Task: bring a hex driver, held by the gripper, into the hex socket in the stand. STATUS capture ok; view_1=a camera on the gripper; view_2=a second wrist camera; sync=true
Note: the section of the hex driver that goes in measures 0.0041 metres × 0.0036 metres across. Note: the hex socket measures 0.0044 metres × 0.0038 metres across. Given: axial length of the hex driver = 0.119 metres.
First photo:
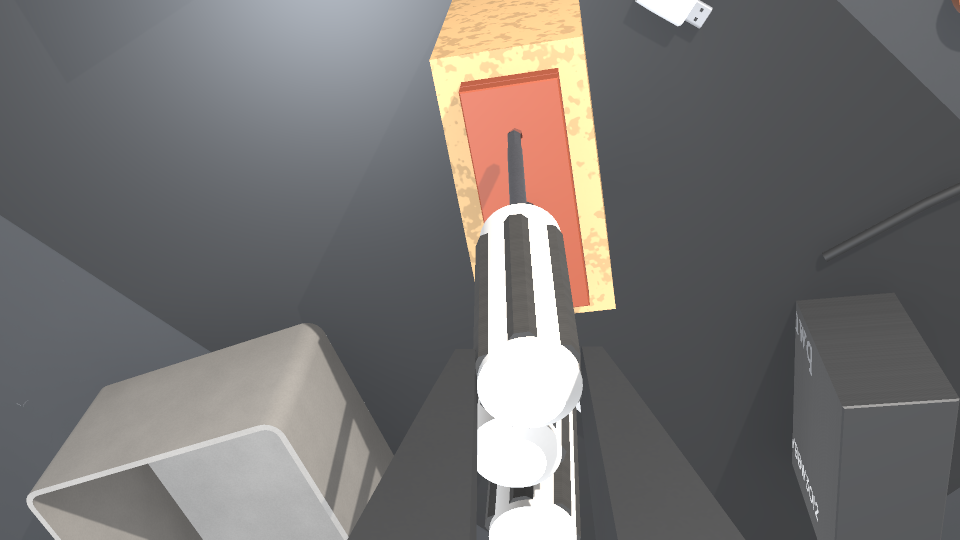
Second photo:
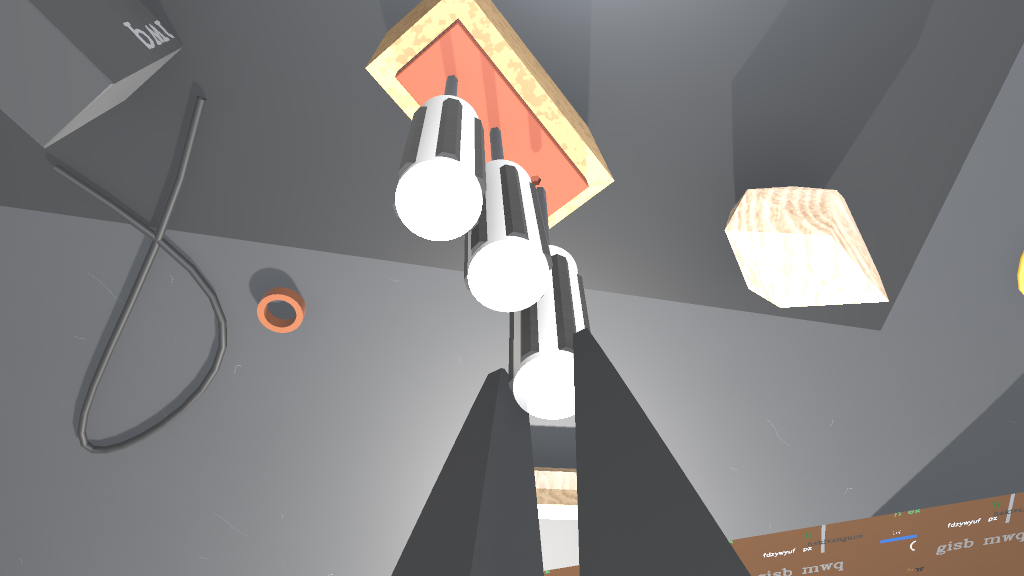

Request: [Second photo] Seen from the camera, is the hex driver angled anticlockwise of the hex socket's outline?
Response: No
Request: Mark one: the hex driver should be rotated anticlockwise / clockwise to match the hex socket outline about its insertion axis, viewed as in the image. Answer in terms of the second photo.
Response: anticlockwise
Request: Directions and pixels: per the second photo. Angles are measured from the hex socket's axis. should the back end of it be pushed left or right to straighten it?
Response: right
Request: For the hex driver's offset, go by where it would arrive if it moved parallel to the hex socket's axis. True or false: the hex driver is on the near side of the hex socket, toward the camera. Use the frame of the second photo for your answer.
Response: False
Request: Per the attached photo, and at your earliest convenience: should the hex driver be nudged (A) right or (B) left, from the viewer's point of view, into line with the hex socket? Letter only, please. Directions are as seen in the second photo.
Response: B
